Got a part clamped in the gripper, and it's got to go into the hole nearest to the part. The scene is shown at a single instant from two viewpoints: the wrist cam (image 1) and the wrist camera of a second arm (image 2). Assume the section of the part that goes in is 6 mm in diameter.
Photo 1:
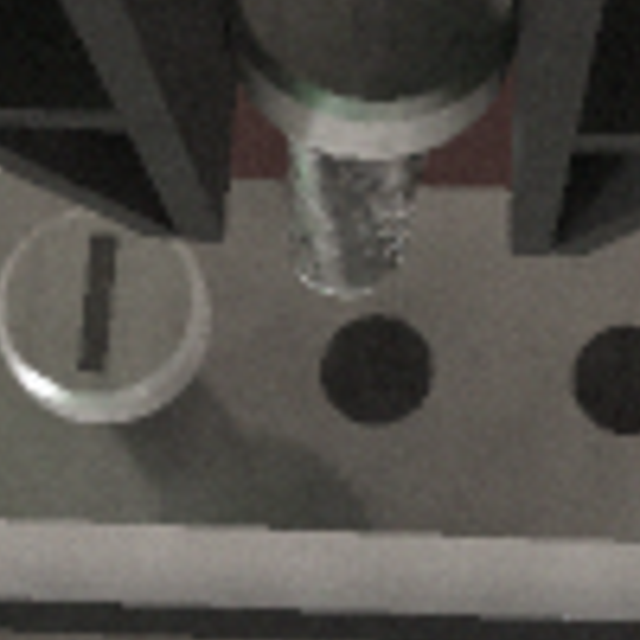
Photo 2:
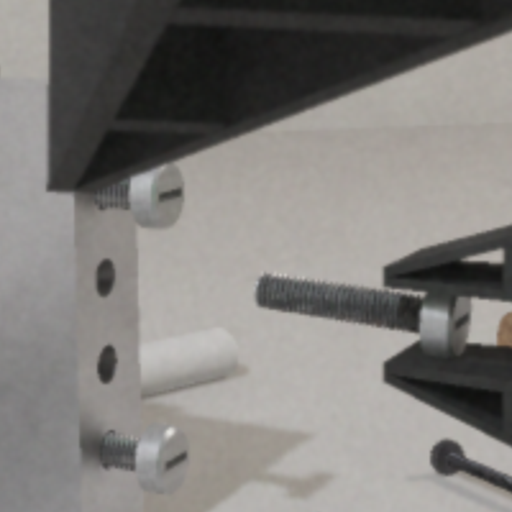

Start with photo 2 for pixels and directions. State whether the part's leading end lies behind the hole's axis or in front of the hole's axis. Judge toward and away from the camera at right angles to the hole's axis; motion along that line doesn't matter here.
In front
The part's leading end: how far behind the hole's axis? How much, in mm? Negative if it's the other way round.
-1.0
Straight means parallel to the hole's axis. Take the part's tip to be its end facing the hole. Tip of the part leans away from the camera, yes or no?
No
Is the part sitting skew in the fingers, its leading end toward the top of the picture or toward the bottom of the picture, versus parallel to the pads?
Up
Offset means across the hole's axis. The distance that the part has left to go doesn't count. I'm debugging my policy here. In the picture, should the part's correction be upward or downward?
Downward
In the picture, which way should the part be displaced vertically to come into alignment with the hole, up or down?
Down
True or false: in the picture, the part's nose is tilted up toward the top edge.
True
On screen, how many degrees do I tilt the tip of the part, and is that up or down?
3°, down
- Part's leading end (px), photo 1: (346, 240)
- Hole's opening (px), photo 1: (377, 369)
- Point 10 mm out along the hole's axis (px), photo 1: (373, 325)
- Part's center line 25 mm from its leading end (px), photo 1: (368, 40)
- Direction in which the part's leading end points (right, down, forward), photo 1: [-0.11, 0.36, 0.93]
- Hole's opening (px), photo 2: (105, 278)
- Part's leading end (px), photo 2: (260, 289)
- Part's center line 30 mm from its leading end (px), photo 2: (451, 319)
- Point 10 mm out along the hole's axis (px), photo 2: (158, 283)
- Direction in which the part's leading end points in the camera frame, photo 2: [-0.84, -0.09, 0.54]
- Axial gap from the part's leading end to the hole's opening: 28.6 mm
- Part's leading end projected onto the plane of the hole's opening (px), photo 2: (102, 273)
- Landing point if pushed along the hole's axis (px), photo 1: (361, 382)
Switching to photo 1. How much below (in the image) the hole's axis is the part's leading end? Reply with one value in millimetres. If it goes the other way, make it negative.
0.8
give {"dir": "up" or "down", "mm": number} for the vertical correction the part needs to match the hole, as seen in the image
{"dir": "up", "mm": 0.8}
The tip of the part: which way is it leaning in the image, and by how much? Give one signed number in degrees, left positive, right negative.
4°
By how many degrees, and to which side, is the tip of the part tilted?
4° to the left
